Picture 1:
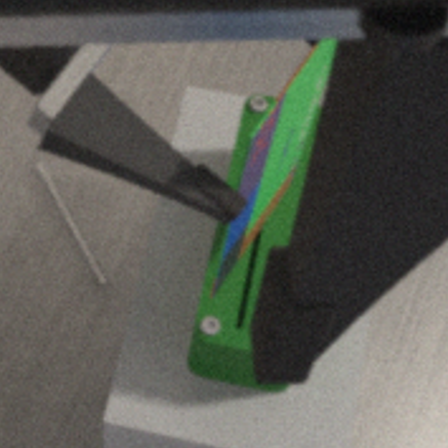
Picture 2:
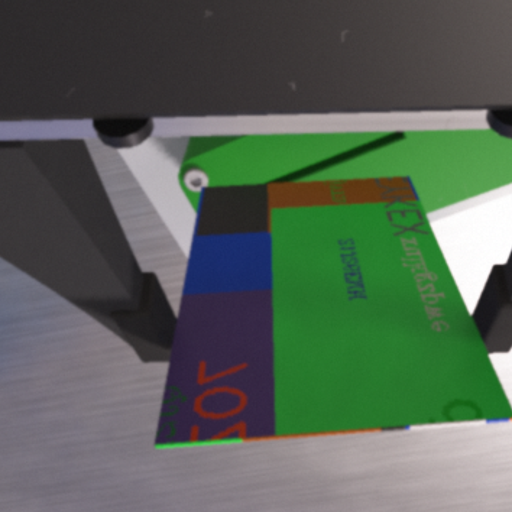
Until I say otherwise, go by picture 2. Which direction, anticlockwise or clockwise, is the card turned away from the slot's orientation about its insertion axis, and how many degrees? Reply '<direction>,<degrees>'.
clockwise,20

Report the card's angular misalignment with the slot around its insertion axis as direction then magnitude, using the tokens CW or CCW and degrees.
CW 20

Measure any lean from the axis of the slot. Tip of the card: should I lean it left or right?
Right.

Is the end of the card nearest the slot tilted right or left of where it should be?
left

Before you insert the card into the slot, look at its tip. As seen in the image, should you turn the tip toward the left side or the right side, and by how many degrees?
The right side, 2 degrees

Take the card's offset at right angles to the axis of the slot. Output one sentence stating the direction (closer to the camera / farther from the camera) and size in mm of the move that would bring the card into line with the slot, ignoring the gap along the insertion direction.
Move it 2.4 mm farther from the camera.

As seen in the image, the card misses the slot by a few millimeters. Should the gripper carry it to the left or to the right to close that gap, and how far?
To the right, 0.6 mm
